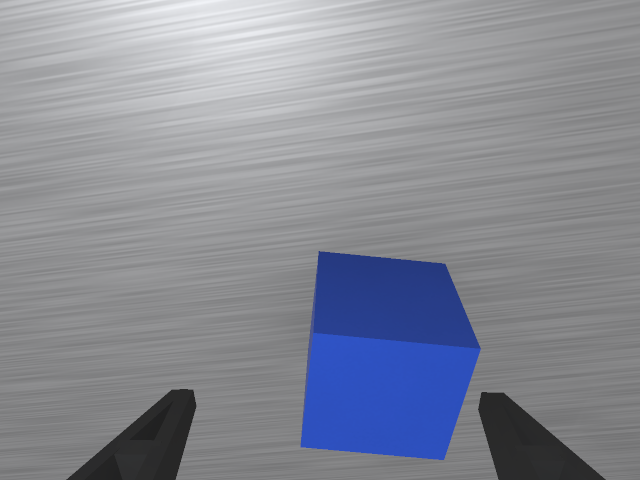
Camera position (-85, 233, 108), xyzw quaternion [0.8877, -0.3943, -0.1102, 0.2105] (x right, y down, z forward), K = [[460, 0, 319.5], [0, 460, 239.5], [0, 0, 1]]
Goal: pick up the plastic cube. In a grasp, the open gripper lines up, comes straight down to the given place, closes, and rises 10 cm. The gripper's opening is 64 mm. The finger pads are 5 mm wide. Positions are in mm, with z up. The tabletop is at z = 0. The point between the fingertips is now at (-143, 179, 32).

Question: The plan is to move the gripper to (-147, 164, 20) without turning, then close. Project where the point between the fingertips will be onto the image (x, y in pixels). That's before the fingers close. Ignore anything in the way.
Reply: (368, 398)

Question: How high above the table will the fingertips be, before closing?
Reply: 20 mm

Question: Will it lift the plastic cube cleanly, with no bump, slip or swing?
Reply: Yes.
